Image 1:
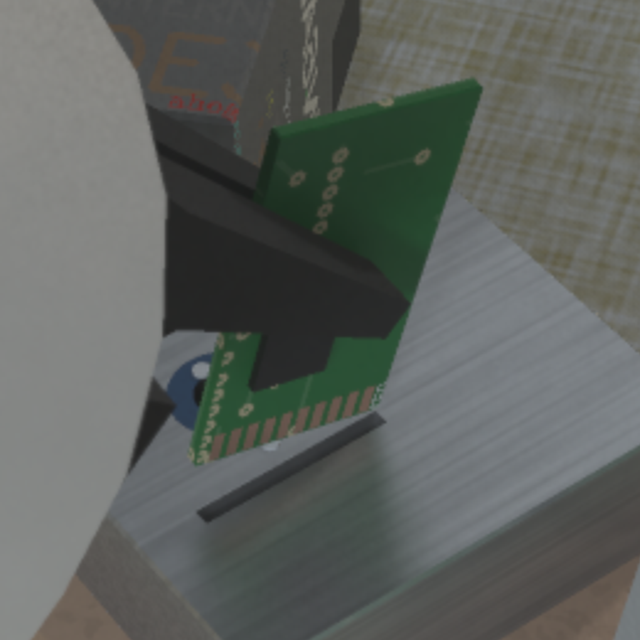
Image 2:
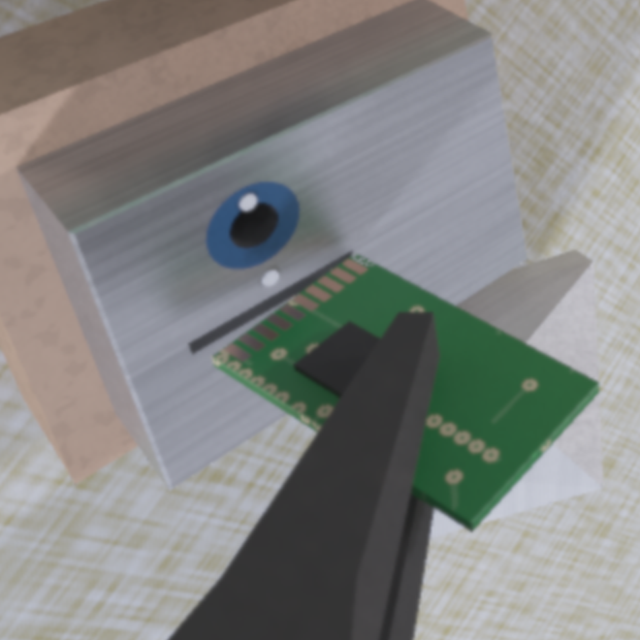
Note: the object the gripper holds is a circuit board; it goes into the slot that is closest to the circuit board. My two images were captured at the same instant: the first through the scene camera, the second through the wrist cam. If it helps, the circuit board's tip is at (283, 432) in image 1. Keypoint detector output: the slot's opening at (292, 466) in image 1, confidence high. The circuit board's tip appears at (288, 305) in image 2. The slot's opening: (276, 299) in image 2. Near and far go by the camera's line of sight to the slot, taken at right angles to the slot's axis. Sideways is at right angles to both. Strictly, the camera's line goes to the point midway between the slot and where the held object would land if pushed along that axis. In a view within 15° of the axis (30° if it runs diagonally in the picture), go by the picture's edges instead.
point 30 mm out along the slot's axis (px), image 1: (286, 253)
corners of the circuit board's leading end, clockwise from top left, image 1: (186, 456), (368, 399), (377, 409), (195, 468)
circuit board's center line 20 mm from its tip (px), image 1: (327, 285)
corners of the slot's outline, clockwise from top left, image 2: (187, 343), (352, 249), (355, 260), (192, 355)
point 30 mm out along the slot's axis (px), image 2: (399, 423)
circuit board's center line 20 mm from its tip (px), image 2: (401, 371)
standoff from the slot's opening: 4 mm
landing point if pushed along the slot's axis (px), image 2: (274, 291)
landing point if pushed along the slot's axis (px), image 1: (284, 457)

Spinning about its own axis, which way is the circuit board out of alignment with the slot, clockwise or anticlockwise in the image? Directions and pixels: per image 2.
It's out clockwise.

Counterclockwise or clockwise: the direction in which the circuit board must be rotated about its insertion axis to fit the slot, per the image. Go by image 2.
counterclockwise

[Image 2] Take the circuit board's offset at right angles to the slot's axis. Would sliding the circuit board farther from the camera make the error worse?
No

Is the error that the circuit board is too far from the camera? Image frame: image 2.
No

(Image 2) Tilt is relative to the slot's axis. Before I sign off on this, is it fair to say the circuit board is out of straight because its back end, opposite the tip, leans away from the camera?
Yes

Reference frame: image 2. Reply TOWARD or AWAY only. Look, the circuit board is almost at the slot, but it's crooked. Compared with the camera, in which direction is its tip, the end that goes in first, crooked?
TOWARD

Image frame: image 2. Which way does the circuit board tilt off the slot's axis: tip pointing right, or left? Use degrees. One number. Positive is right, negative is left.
-10

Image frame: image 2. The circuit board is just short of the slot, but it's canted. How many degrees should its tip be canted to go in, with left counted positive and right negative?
-10°

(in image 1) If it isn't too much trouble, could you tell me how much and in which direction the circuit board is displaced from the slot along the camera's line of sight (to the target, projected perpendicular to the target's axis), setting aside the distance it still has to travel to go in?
1 mm away from the camera
